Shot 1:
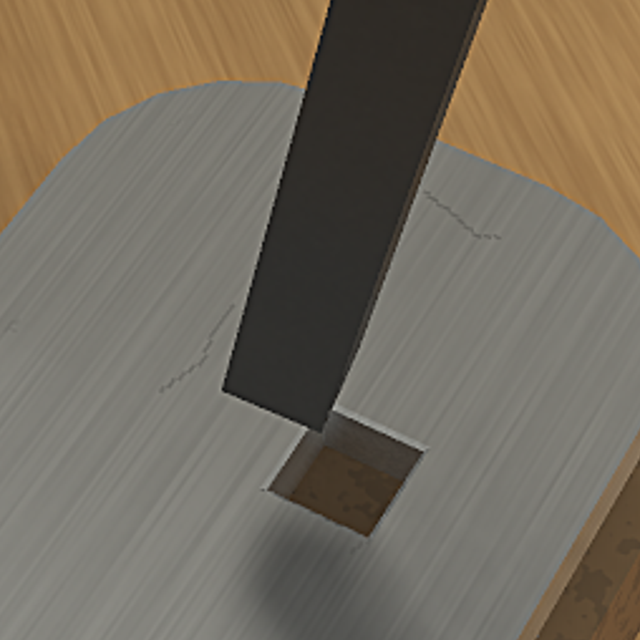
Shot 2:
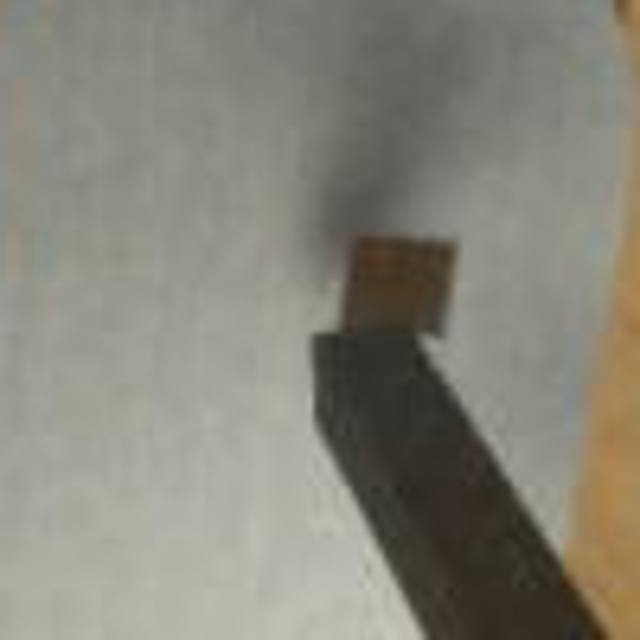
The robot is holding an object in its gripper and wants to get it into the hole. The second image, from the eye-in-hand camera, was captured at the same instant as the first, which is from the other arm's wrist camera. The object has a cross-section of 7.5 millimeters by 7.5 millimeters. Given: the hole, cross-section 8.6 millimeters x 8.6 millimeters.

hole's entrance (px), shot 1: (345, 467)
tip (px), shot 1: (290, 369)
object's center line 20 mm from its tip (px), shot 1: (341, 215)
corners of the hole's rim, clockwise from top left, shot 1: (323, 402), (423, 448), (368, 535), (266, 487)
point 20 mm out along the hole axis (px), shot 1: (344, 307)
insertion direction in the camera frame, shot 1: [-0.02, 0.58, 0.82]
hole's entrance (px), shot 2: (398, 287)
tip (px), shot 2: (360, 370)
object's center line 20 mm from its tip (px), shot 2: (429, 490)
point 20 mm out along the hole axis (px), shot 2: (411, 390)
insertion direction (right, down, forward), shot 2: [-0.20, -0.32, 0.93]
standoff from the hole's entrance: 13 mm
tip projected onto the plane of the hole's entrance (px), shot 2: (355, 305)
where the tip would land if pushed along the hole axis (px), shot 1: (294, 469)

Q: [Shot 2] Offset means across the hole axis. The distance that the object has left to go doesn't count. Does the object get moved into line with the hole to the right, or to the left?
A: right

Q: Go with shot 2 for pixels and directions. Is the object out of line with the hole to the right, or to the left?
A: left

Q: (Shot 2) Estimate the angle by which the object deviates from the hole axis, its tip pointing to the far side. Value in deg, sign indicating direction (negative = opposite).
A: -2

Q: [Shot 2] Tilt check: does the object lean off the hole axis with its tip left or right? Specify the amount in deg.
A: 11 deg left

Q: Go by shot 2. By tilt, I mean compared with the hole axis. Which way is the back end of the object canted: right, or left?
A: It's canted right.

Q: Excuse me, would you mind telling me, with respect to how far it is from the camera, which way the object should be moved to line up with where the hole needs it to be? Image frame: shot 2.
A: Nearer the camera

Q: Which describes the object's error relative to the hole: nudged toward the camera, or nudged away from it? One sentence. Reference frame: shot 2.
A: It's nudged away from the camera.

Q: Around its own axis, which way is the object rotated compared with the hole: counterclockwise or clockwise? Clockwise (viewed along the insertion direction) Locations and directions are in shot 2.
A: counterclockwise

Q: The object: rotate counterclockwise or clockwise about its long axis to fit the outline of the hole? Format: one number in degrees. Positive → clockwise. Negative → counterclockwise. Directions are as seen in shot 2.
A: +9
